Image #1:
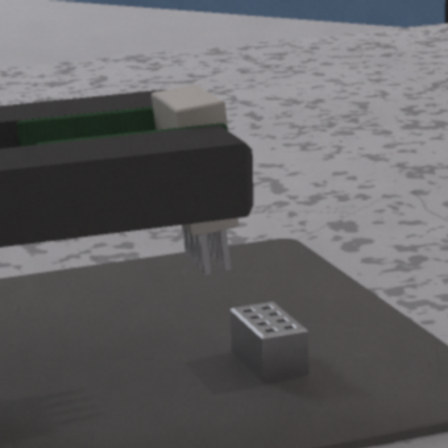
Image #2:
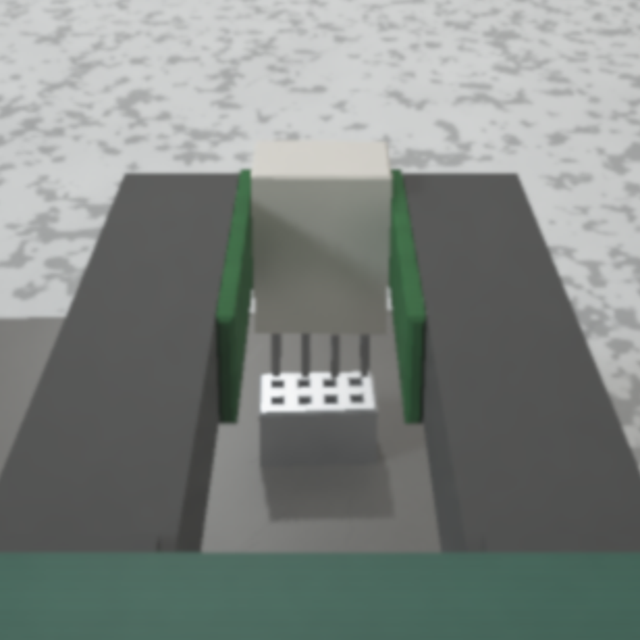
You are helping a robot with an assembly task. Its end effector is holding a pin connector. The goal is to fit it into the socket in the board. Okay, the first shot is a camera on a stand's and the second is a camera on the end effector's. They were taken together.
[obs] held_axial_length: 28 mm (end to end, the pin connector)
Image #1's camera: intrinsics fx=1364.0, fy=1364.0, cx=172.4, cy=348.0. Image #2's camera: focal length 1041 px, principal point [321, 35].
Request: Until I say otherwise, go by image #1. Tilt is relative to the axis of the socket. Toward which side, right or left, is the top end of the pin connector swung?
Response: left

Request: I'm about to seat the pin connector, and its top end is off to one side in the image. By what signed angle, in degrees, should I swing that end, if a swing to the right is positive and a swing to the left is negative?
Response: 5°

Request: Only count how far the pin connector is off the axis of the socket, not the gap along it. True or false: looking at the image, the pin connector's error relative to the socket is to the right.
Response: False

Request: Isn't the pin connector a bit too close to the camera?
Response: Yes

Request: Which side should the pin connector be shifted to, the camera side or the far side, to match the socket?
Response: The far side, 3.7 mm.

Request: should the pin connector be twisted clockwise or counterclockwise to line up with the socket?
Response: counterclockwise

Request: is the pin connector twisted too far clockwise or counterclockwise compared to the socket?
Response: clockwise

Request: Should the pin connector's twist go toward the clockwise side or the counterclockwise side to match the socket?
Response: counterclockwise

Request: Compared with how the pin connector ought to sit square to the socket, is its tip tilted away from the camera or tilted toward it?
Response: Away from the camera

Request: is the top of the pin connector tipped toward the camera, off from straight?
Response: yes

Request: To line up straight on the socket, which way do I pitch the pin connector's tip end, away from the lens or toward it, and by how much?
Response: Toward the lens, 2°
